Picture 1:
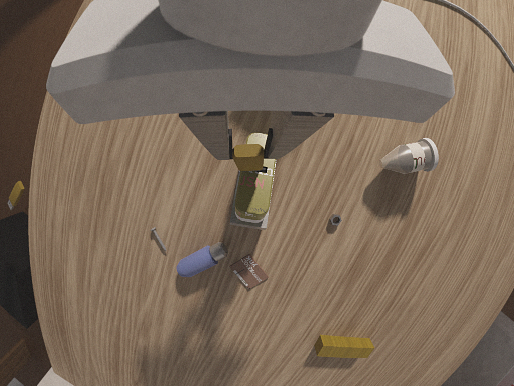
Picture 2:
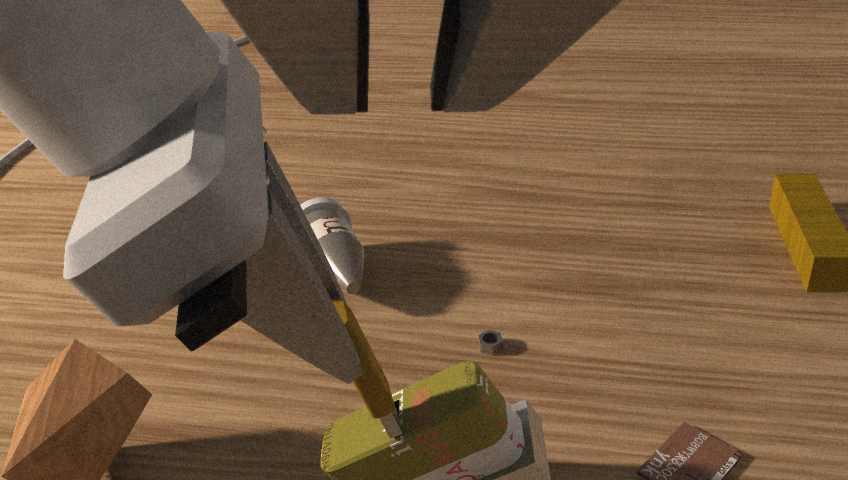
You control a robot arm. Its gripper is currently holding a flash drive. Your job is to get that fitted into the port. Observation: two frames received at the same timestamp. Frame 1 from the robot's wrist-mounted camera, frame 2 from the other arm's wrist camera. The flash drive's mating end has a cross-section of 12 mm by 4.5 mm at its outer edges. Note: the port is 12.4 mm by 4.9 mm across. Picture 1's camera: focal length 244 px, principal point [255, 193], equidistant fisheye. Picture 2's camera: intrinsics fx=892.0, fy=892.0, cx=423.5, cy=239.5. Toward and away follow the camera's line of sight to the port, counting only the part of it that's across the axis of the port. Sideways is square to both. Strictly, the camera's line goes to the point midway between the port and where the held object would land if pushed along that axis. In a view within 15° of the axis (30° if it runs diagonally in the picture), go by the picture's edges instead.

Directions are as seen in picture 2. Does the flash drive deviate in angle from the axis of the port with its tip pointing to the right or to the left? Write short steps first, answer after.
Tip at [393, 423]
20 mm back along its center line: [371, 382]
If it were straight, that would be at [358, 384]
The difference has a component of 11.3 px to the right
At about 3.25 px/mm, that's 11.3 / 3.25 = 3.5 mm
Its back end leans asin(3.5 / 20) = 10° that way, so its tip points to the left
=> left
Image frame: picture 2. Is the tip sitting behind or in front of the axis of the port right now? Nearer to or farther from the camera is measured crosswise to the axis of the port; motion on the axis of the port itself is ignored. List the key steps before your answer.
Picture 2: tip at [393, 423], port at [392, 415]
Picture 1: tip at [251, 168], port at [258, 168]
Let g be the gap along the axis, d the offset away from picture 2's camera, and s the offset to the right in picture 2
s ≈ -1.7 mm
In picture 2 it looks -2.0 mm out along the axis: 0.81 g + 0.59 d = -2.0
In picture 1 it looks -5.1 mm across the axis (right is positive): 0.85 d + 0.53 s = -5.1
Solving: g = 1.1 mm, d = -4.9 mm
=> in front
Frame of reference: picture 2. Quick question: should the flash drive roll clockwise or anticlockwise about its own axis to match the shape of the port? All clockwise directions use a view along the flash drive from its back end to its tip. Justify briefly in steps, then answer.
Across its tip, its midline runs from [386, 426] to [399, 420]
Matched to the port, that would run from [386, 425] to [399, 422]
So it's rolled about 12° anticlockwise
=> clockwise
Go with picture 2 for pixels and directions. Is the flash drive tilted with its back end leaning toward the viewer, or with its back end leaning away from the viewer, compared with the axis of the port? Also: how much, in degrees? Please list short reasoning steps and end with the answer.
Tip at [393, 423]
20 mm back along its center line: [371, 382]
If it were straight, that would be at [358, 384]
The difference has a component of 5.5 px toward the viewer
At about 1.77 px/mm, that's 5.5 / 1.77 = 3.1 mm
Its back end leans asin(3.1 / 20) = 9° that way, so its tip points away from the viewer
=> 9 degrees toward
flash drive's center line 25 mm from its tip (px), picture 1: [249, 160]
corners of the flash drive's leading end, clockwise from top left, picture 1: [242, 165], [259, 164], [259, 170], [242, 171]
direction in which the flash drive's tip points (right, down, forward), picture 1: [0.02, 0.07, 1.00]
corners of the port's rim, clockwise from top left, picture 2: [387, 404], [399, 399], [398, 426], [386, 431]
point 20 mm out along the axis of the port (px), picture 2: [358, 376]
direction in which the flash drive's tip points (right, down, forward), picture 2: [0.32, 0.76, 0.57]
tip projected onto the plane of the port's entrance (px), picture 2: [394, 425]
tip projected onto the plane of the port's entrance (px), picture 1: [250, 168]
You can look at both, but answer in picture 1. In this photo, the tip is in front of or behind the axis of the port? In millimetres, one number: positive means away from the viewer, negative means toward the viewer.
-1.0
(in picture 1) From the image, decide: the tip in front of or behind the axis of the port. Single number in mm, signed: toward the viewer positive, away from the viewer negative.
1.0
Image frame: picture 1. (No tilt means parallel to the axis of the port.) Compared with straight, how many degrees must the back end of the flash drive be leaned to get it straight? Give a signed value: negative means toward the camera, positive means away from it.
+13°
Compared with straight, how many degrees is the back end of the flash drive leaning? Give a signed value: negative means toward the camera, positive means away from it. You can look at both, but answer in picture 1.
-13°
